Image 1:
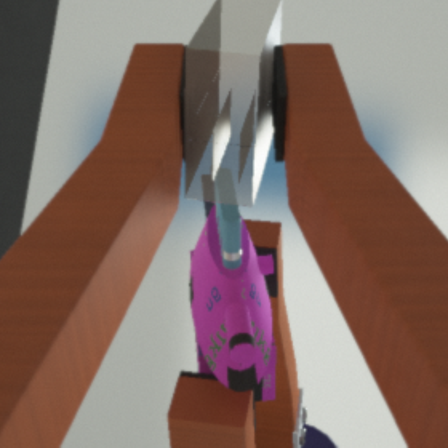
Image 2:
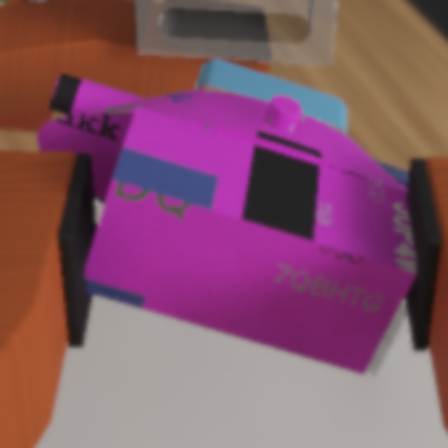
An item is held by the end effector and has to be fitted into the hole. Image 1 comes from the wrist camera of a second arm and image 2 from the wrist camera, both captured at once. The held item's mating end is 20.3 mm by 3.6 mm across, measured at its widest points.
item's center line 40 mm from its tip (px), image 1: [229, 342]
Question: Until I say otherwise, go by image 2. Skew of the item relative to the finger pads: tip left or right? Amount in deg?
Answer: right, 5°
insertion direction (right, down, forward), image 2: [0.08, -0.60, 0.80]
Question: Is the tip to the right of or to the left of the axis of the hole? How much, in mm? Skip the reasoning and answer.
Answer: right, 7 mm
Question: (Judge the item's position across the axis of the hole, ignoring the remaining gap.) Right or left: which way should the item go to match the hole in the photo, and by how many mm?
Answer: Left, 7 mm
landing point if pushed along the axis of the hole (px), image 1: [228, 140]
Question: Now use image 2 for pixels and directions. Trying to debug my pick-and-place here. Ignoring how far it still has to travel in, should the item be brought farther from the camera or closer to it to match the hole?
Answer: Closer
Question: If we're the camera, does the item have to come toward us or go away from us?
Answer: toward us
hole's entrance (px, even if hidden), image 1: [233, 160]
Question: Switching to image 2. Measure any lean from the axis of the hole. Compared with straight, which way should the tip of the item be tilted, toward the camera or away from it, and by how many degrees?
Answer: Toward the camera, 2°
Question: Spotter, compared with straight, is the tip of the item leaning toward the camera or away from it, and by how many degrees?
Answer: Away from the camera, 2°
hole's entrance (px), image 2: [234, 25]
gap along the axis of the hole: 12 mm
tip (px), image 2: [274, 89]
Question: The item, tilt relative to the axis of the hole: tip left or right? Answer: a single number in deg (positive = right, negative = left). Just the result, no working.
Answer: 1
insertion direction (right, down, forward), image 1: [0.04, -0.91, -0.42]
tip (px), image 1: [227, 193]
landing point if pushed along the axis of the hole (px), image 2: [280, 42]
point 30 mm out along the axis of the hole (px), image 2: [209, 149]
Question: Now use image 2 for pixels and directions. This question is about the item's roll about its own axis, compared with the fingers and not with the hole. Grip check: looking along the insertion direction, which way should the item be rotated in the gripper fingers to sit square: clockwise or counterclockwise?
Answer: Counterclockwise
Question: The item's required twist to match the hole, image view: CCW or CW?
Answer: CCW
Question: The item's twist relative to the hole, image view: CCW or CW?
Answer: CW
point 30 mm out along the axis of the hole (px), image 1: [229, 284]
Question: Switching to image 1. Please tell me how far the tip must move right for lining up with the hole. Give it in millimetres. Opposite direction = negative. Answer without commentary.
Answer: 1
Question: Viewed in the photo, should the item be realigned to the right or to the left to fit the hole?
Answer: Right
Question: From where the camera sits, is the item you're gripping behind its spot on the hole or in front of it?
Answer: Behind
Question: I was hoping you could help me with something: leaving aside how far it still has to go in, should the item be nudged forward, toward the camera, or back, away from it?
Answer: forward
